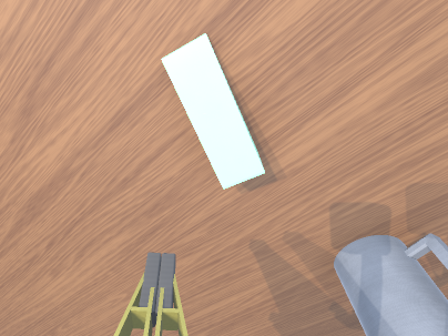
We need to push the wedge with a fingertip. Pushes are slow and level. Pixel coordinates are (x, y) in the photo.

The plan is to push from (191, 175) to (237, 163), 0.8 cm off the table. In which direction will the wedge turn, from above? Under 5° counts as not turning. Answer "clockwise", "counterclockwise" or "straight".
counterclockwise
